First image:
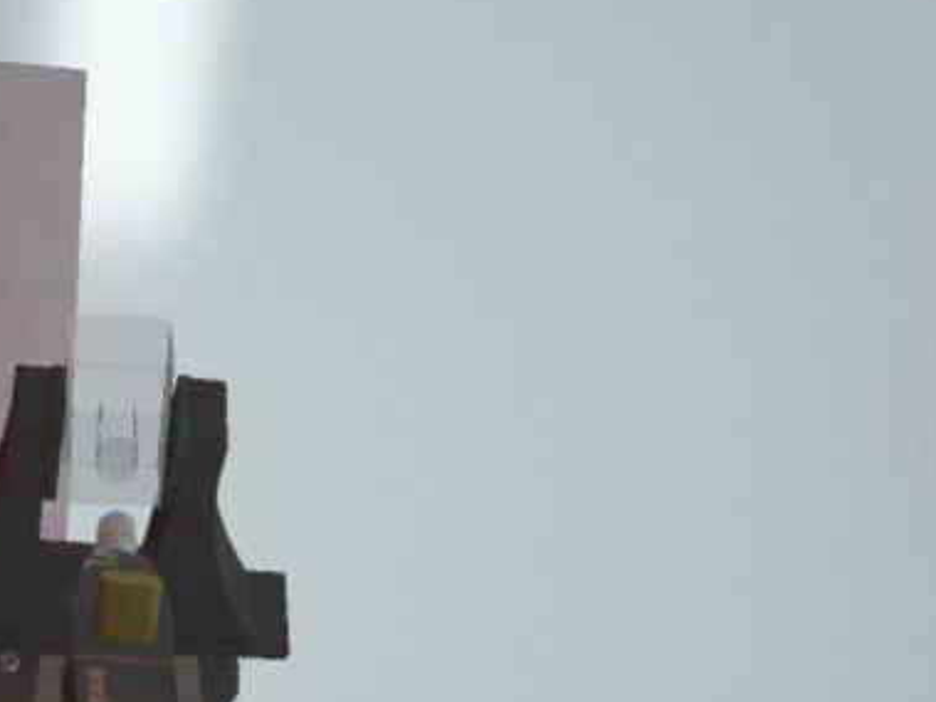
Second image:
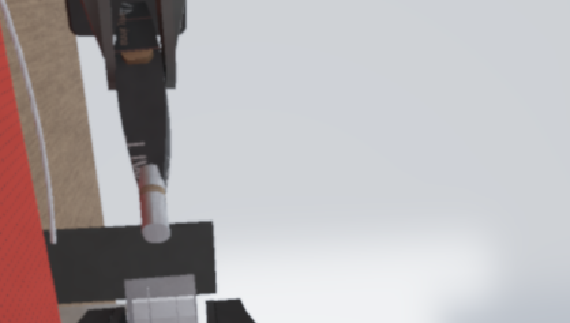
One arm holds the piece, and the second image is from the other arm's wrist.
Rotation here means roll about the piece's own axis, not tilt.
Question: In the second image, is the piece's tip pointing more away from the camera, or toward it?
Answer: toward

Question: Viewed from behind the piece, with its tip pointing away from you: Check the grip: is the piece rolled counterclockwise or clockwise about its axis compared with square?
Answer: clockwise

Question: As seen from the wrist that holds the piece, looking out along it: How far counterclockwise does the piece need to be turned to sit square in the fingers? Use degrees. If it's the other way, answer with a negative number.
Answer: 6

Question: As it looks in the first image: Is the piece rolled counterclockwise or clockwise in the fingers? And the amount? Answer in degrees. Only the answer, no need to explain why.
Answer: clockwise, 6°
